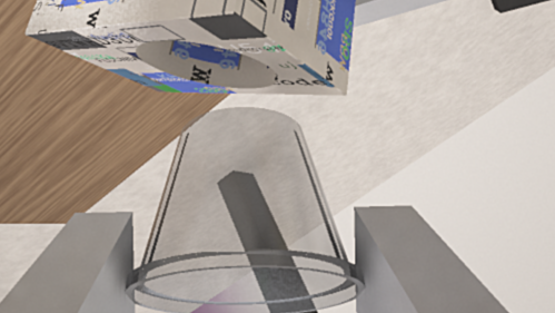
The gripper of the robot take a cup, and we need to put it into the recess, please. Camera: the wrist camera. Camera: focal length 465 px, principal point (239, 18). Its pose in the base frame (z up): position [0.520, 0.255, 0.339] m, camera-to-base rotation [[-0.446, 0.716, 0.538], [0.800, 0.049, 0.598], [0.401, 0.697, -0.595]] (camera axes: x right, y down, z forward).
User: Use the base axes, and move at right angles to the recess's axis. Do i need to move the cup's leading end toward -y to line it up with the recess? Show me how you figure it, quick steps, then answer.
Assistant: Move to the right ≈ -9.9 mm, along [-0.30, 0.79, 0.53]
Move further from the camera ≈ 0.4 mm, along [0.79, 0.52, -0.33]
y: -9.9 × 0.79 + 0.4 × 0.52 = -7.6 mm
Answer: Yes
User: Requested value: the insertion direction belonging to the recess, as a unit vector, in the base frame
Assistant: [-0.53, 0.32, -0.78]
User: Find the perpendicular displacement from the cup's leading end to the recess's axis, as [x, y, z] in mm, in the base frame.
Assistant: [3.3, -7.6, -5.3]
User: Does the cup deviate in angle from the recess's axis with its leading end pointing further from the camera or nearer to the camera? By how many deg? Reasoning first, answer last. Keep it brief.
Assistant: If it were straight, the cup would be seen about 82° from end-on
It's seen about 63° from end-on
Its back end leans 82 - 63 = 19° nearer to the camera, so its leading end points further from the camera
Answer: 19° further
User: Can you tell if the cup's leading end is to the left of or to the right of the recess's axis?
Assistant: Right
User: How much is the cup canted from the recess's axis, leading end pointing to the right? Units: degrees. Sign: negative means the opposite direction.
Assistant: -9
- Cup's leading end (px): (241, 138)
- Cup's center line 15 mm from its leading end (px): (243, 215)
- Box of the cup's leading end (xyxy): [180, 106, 303, 164]
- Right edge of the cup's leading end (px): (301, 141)
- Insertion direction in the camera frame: [0.18, -0.91, 0.37]
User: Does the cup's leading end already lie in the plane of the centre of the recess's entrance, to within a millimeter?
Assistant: No
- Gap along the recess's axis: 13.1 mm
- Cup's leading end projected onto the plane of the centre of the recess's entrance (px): (252, 75)
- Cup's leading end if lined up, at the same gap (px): (193, 129)
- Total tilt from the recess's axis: 22°
